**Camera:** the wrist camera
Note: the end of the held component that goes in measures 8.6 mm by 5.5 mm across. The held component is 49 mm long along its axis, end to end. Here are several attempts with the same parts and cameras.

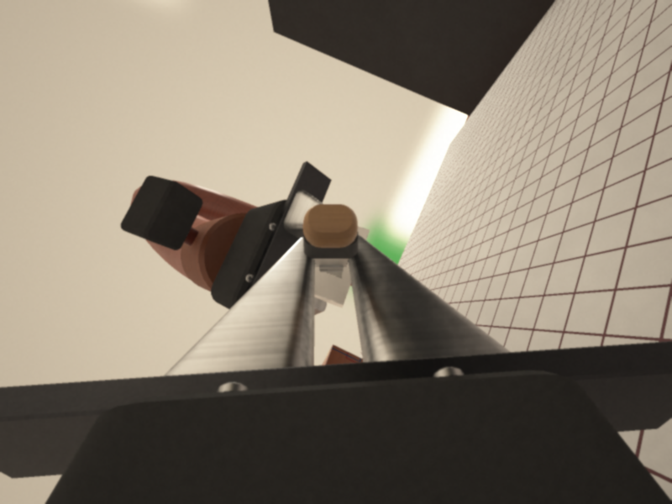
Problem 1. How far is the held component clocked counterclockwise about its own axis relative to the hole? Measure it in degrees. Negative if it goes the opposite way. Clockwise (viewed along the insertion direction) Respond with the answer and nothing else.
+20
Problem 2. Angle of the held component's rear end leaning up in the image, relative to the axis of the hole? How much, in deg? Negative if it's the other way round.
0
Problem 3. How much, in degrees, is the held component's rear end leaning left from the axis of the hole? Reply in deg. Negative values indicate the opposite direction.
0
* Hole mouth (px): (333, 266)

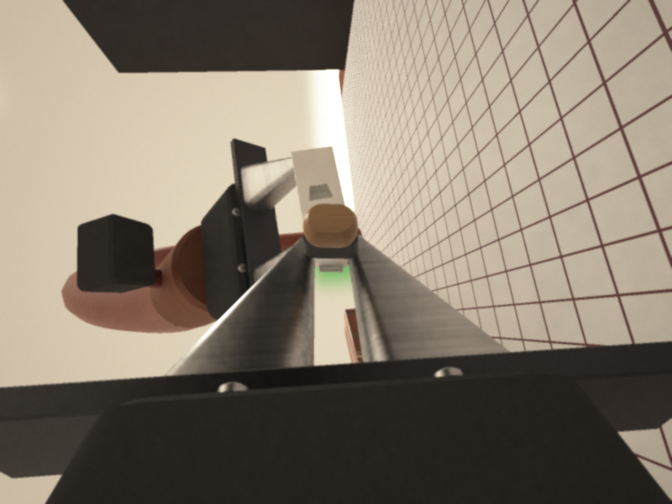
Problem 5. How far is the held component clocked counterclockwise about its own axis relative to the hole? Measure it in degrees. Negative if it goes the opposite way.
-12
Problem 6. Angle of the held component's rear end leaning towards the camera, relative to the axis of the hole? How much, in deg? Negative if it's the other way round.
0
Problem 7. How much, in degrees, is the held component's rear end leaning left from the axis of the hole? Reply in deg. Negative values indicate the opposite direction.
+1
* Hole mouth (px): (319, 191)

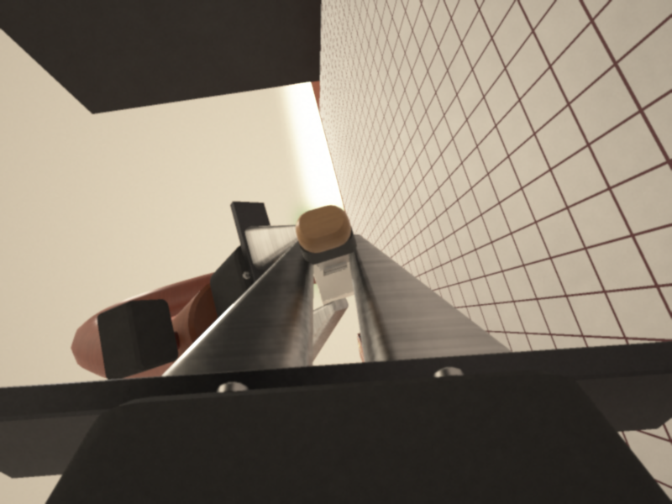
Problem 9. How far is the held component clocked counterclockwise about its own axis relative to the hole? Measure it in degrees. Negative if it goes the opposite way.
-2
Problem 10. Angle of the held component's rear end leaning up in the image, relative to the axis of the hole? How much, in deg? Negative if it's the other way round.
-1
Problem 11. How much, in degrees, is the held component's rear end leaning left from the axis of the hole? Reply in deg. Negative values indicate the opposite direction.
+4
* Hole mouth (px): (332, 265)

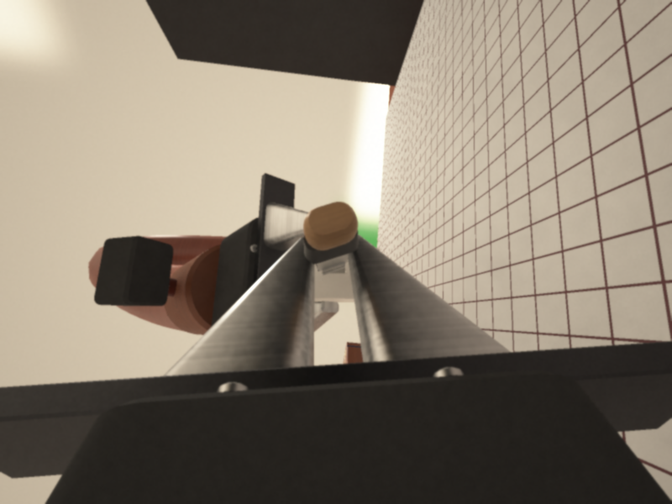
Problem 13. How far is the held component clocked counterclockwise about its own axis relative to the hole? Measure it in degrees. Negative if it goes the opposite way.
+19
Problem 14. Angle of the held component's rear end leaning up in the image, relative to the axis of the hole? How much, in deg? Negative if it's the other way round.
0
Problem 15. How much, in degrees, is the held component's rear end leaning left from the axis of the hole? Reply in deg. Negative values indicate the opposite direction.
0
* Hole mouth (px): (334, 265)
